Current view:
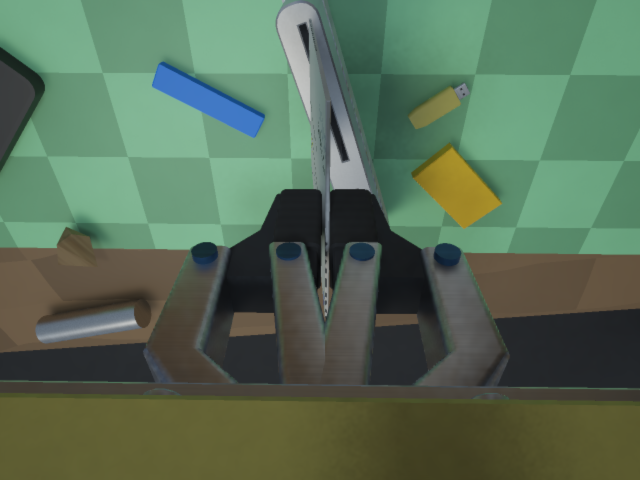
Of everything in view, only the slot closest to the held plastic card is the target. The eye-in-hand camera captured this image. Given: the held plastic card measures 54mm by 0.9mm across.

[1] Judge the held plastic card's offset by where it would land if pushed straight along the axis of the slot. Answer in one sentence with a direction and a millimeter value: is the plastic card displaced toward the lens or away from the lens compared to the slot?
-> It is displaced 1.9 mm toward the lens.

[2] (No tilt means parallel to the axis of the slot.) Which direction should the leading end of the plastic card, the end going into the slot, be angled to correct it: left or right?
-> right

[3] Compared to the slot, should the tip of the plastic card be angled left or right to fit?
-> Right.

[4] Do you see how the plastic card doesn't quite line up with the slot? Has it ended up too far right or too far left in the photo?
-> It's ended up too far left.

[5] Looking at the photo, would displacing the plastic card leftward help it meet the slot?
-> No

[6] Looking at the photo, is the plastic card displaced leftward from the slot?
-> Yes

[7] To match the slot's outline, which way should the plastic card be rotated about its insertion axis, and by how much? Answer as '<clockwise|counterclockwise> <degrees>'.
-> counterclockwise 17.9
